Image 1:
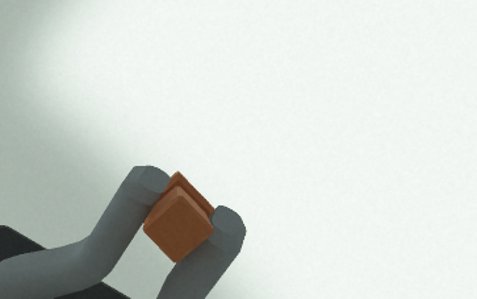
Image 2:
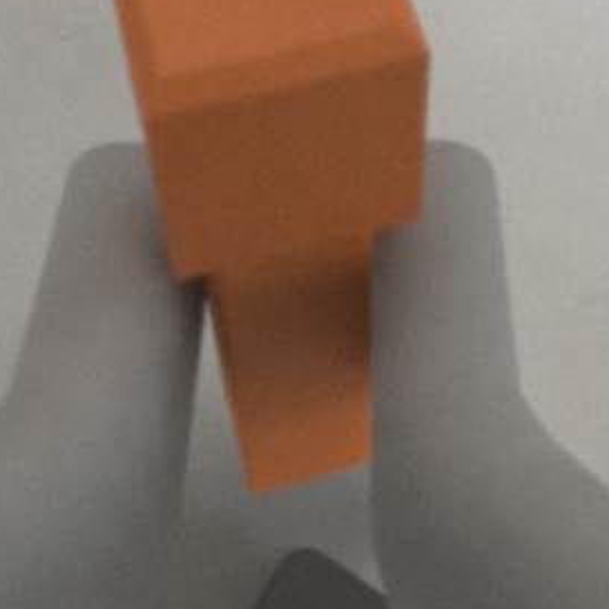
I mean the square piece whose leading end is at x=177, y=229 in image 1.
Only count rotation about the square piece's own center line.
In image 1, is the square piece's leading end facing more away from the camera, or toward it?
Toward
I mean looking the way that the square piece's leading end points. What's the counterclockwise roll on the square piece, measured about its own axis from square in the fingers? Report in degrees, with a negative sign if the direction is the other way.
16
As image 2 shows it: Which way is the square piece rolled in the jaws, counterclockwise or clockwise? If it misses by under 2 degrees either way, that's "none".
Counterclockwise
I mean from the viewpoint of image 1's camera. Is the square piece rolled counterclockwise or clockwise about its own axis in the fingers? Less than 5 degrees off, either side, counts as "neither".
Clockwise
